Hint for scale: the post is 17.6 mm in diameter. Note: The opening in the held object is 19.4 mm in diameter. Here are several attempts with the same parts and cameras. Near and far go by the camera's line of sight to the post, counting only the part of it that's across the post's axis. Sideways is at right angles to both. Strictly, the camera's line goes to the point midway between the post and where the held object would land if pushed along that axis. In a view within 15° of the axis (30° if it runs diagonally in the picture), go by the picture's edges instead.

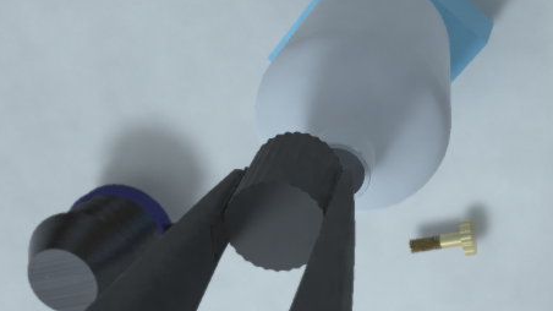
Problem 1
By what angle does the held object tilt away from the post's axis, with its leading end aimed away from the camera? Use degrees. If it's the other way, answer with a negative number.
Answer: 0
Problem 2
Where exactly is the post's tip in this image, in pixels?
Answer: (337,173)
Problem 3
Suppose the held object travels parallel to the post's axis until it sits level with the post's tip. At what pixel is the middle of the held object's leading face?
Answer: (298,172)
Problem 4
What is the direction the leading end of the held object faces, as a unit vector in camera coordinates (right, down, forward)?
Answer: [-0.01, -0.44, 0.90]

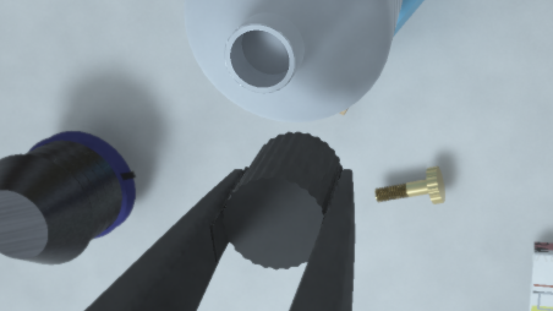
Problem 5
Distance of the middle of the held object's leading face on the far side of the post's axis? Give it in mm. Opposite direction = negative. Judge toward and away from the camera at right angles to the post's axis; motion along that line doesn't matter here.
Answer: 21
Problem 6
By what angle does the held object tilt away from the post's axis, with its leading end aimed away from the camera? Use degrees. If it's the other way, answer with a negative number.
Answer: 1
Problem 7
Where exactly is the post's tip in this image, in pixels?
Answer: (259,59)
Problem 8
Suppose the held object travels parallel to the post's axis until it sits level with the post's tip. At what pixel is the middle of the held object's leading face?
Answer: (300,169)
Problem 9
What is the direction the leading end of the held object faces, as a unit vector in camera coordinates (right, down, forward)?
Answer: [0.00, -0.41, 0.91]

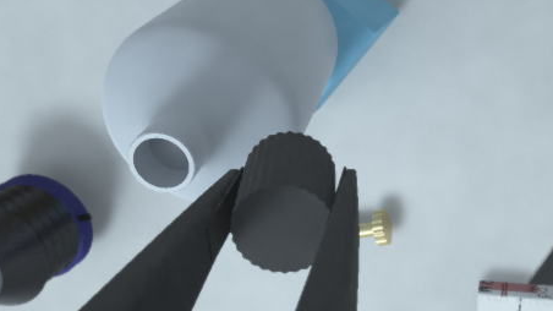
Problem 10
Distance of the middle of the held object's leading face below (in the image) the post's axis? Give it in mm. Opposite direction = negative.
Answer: 2
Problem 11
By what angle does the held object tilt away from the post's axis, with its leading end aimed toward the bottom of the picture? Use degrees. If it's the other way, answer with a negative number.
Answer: -1
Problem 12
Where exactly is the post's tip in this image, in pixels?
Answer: (161,163)
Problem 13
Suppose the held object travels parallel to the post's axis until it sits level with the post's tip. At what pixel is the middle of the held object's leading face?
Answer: (292,169)
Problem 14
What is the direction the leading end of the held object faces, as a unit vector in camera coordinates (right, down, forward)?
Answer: [-0.13, -0.47, 0.87]
